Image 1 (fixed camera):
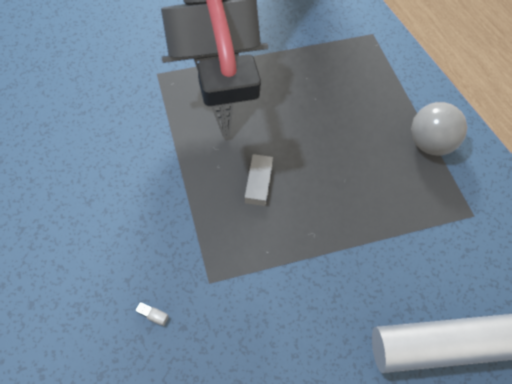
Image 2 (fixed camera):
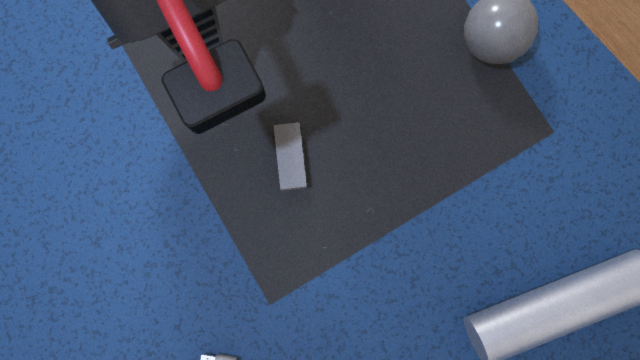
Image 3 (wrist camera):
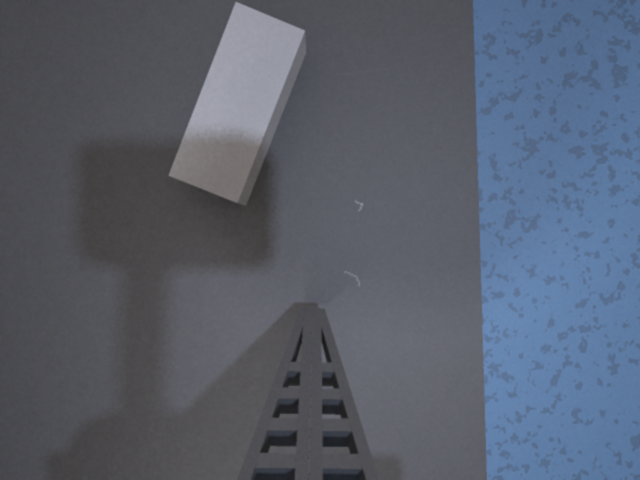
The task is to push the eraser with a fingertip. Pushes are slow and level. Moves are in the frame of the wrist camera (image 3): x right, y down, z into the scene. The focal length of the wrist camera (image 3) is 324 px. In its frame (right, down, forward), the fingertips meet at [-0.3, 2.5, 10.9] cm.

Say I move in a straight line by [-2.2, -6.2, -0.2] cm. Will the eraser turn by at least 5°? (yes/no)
yes
